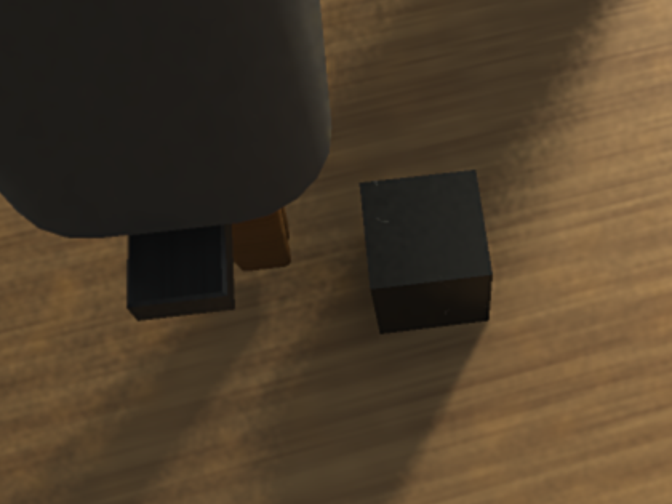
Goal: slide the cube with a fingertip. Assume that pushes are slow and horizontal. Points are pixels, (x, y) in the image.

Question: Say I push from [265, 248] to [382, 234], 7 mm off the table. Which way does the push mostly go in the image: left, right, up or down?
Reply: right

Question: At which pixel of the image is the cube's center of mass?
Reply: [426, 254]

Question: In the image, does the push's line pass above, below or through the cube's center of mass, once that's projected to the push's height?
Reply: Above it

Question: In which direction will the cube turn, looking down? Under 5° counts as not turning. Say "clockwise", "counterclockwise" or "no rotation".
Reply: clockwise
